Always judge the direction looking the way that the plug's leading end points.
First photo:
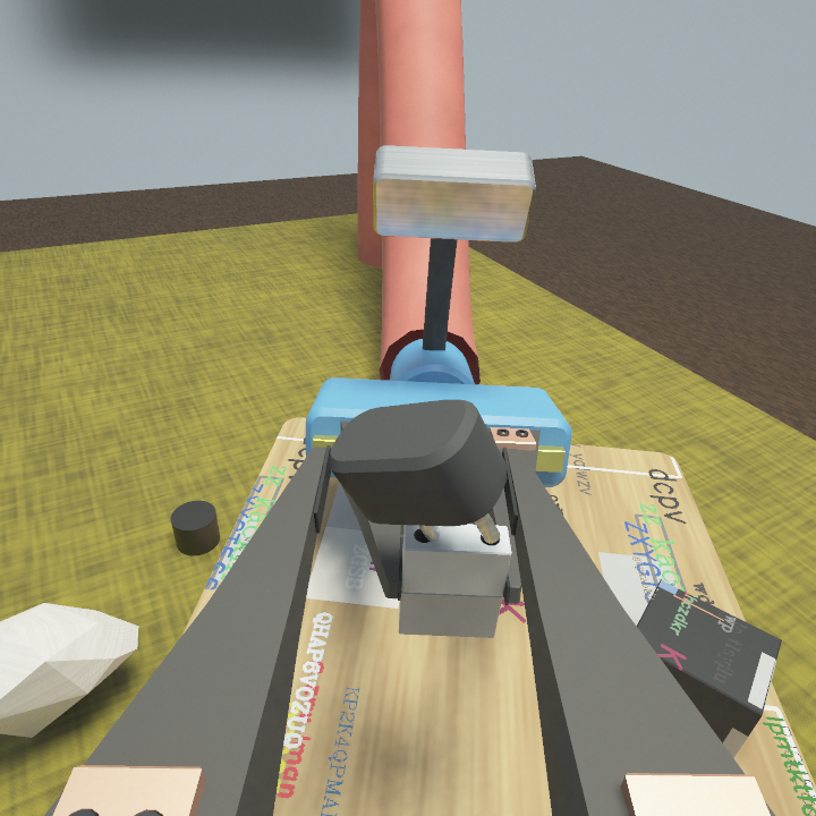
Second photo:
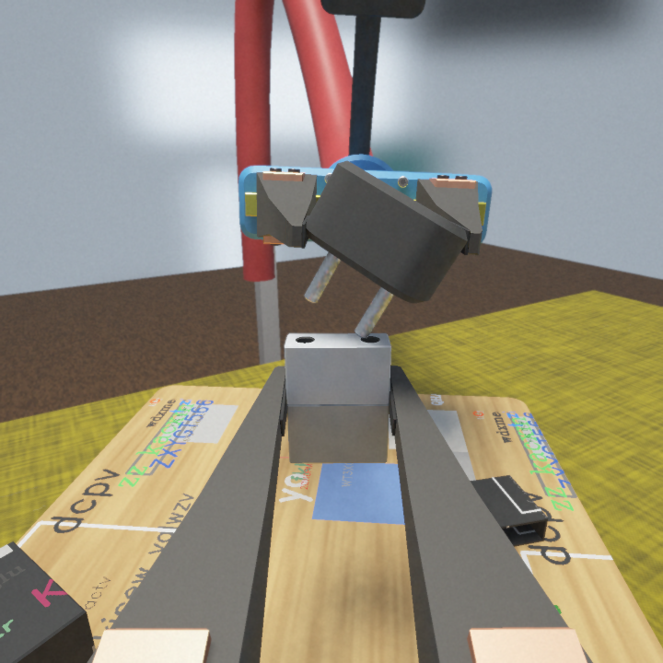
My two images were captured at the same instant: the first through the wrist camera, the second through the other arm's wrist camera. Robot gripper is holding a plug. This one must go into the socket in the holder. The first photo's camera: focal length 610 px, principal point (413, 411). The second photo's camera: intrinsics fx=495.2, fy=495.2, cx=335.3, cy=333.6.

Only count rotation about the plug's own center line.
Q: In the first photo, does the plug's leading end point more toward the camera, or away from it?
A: away

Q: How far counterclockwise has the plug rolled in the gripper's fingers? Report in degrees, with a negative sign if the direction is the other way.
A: -25.6

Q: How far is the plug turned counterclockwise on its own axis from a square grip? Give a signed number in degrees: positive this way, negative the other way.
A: -25.6
